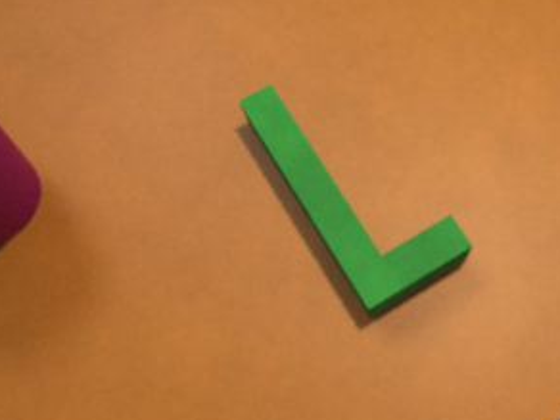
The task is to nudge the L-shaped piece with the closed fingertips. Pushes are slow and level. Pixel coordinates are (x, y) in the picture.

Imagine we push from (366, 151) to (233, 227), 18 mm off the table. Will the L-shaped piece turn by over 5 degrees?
Yes.
